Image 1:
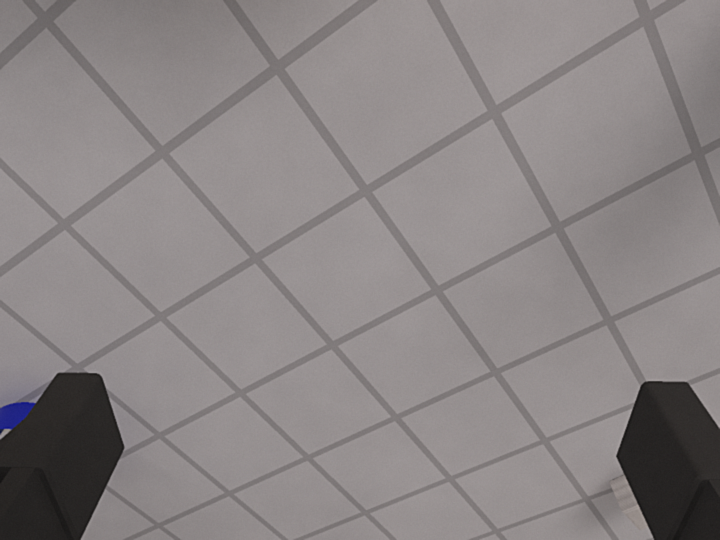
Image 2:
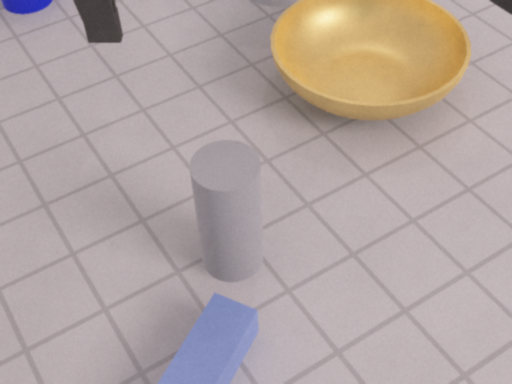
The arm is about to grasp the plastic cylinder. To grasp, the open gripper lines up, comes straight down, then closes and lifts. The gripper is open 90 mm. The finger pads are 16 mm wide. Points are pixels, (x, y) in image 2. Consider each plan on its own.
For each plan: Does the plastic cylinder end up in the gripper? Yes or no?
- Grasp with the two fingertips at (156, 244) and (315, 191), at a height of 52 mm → Yes
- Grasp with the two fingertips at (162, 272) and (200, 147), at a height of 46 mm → No
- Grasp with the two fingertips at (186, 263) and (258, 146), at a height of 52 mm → Yes
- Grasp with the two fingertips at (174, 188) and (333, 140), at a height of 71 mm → Yes
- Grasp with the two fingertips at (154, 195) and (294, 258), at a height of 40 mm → Yes
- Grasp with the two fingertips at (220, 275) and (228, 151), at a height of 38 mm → Yes
